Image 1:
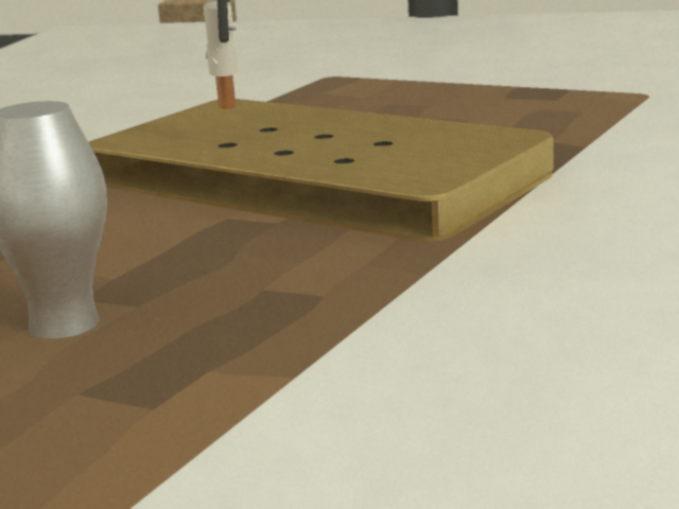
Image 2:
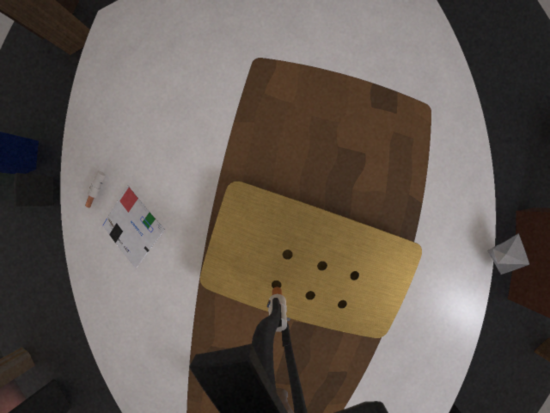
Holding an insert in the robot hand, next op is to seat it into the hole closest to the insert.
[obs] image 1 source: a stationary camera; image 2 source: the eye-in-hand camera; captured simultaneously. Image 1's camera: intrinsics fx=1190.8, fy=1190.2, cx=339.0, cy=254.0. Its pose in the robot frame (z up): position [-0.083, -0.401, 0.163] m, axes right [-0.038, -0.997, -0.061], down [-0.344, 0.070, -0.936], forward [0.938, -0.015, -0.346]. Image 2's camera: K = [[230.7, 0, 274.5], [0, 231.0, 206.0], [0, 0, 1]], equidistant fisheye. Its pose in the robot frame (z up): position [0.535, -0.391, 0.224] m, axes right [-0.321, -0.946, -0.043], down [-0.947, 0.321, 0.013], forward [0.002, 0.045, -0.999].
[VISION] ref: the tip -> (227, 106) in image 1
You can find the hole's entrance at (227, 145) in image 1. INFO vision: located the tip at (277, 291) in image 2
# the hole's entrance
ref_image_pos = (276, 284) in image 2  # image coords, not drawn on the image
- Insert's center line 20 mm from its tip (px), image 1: (223, 65)
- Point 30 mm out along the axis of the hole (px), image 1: (221, 83)
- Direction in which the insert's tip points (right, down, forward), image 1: [0.05, 0.88, 0.47]
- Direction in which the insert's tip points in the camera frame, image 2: [-0.01, -0.14, 0.99]
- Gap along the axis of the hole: 18.6 mm
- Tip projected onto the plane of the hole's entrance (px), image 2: (277, 283)
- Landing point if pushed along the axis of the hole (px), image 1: (230, 144)

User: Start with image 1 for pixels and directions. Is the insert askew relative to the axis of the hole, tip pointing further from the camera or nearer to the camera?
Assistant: Further

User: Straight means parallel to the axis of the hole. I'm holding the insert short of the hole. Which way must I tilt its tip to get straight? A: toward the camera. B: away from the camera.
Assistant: A

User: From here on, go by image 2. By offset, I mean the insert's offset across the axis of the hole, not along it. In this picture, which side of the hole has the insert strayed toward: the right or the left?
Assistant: It has strayed toward the right.
